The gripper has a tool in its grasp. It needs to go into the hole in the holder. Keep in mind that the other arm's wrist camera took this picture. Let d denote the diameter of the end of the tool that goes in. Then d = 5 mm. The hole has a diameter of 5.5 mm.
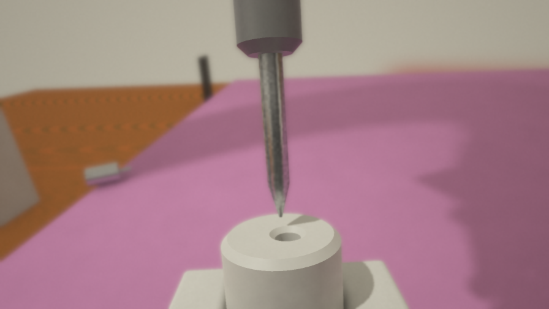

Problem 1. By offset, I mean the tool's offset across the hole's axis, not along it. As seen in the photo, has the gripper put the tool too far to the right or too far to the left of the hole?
It has put it too far to the left.
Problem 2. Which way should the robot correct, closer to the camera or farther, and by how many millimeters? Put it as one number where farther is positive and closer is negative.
-3 mm
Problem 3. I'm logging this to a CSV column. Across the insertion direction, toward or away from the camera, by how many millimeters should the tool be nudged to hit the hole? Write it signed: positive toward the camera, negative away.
3
